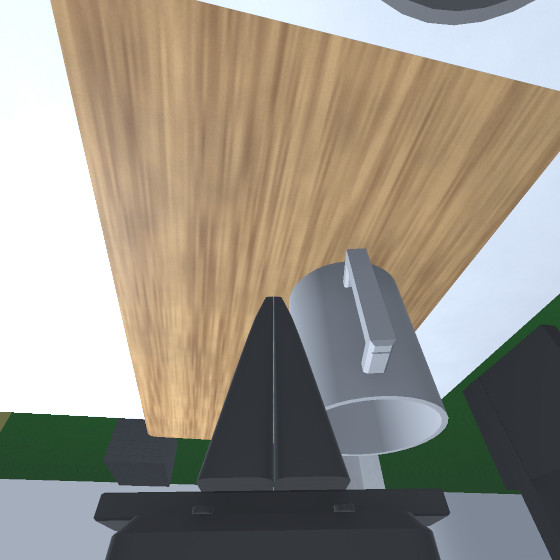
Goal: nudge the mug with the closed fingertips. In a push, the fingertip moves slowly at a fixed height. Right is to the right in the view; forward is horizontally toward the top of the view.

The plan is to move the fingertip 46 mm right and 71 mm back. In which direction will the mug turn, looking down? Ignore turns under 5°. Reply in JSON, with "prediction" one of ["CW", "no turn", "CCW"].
{"prediction": "no turn"}

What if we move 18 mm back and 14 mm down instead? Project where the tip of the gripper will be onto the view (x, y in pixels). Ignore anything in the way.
(274, 305)

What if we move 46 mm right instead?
(377, 300)
